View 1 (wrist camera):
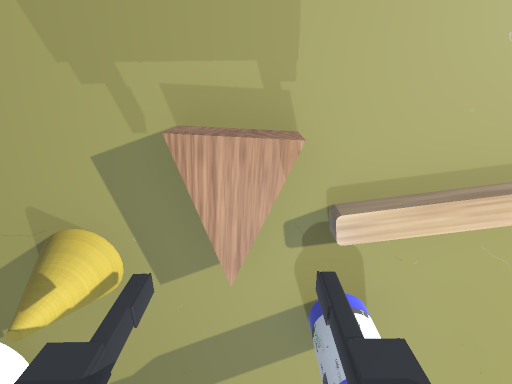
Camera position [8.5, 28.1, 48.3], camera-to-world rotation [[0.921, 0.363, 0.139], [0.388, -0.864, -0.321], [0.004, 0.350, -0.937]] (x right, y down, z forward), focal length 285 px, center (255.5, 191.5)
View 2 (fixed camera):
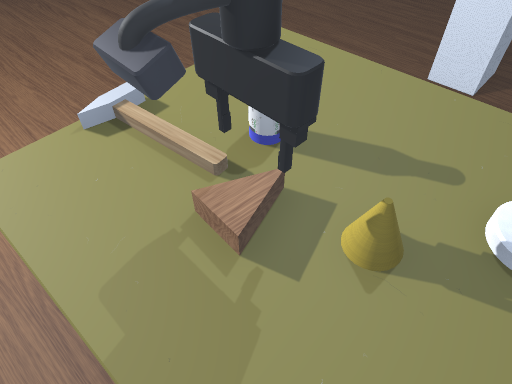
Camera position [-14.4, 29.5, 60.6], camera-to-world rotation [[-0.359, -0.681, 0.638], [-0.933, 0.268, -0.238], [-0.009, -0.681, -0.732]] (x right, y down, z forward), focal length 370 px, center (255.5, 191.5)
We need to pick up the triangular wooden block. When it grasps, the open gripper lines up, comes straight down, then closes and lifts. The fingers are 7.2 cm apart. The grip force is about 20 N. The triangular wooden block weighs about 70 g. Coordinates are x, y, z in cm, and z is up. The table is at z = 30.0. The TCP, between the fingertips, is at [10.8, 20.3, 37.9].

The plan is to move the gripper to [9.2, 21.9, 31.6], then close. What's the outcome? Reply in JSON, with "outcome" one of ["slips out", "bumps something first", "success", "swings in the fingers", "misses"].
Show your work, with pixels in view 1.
Open fingertips: [168, 188] and [283, 187]
Their height above the table: 1.6 cm
Way in: clear.
The fingers overlap it by 1.6 cm from their tips.
Width at the pads: 5.2 cm
Once gripped, the pads press on it about 20° from head-on.
Weight: about 70 g
Center of mass: [235, 184], 0.2 cm horizontally from the middle of where it's gripped
The pads can hold that.
Answer: {"outcome": "success"}
